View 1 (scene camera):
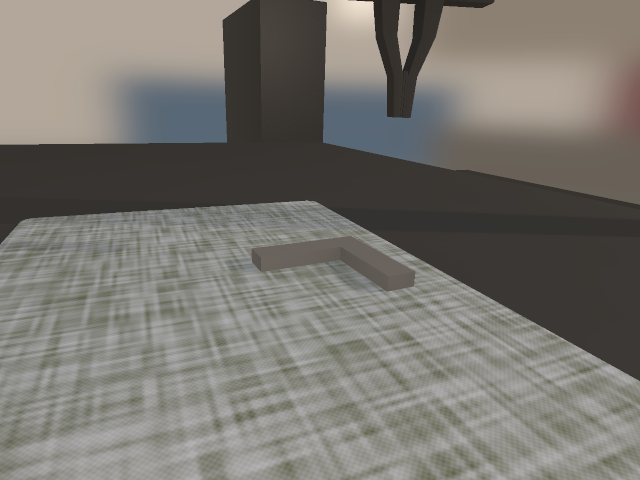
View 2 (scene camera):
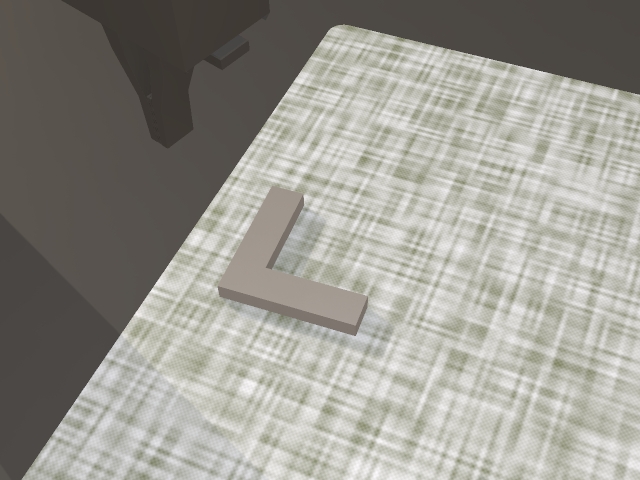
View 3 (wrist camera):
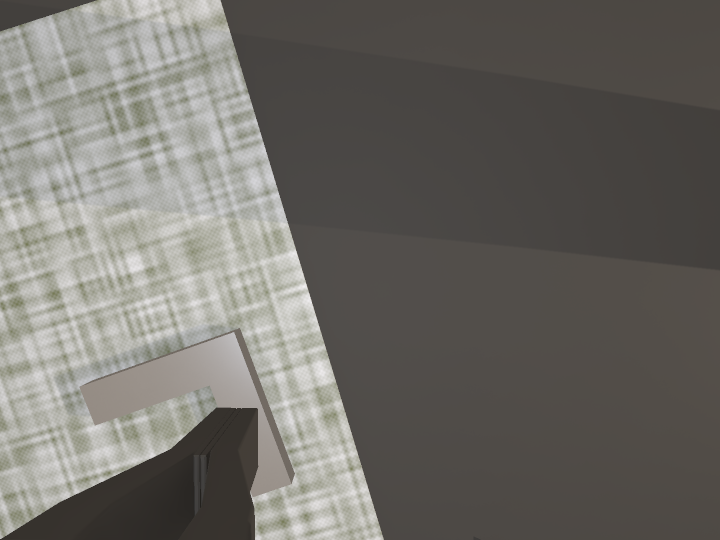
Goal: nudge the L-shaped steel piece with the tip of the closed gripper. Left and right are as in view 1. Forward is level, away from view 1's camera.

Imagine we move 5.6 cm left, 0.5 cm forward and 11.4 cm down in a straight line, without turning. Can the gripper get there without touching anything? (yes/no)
no
